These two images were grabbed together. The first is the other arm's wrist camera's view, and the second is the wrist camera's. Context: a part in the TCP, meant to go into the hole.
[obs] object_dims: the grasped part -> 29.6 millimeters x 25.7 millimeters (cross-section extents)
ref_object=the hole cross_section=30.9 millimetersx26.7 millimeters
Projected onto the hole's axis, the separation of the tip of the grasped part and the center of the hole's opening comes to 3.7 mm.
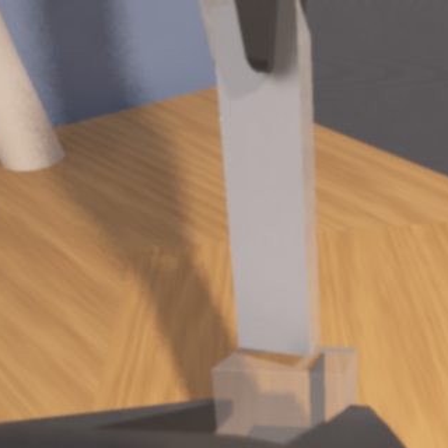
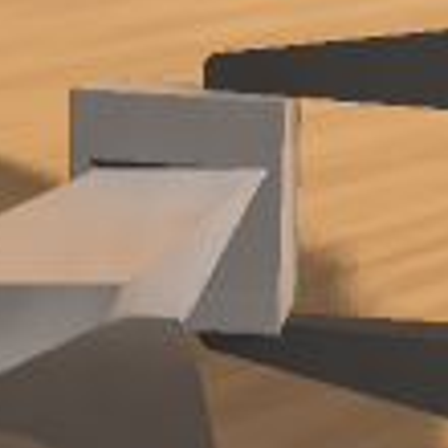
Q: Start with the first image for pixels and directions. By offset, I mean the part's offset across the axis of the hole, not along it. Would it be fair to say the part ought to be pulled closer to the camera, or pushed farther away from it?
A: pushed
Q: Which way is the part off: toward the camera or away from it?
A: Toward the camera, 2 mm.
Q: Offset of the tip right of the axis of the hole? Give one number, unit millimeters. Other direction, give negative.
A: 0
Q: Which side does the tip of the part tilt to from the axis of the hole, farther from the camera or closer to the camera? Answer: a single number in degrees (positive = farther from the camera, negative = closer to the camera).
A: -4
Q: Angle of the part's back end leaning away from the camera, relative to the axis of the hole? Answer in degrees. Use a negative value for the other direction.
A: 4
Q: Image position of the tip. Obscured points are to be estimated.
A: (290, 348)
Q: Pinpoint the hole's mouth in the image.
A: (291, 356)
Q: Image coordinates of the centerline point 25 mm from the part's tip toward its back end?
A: (286, 272)
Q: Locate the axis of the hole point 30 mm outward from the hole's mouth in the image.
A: (288, 268)
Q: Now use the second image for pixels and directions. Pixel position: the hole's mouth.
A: (175, 214)
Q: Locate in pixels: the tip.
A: (184, 218)
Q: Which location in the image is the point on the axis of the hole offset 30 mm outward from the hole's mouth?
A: (144, 241)
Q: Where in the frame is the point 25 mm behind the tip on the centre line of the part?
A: (150, 243)
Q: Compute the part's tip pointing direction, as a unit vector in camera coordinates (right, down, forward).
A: [0.02, -0.26, 0.97]
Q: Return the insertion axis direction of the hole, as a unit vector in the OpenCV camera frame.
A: [-0.04, -0.24, 0.97]
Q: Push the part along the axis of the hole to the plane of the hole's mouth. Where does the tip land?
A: (187, 215)
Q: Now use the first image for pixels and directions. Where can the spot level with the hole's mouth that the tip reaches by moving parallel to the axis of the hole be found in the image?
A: (290, 358)
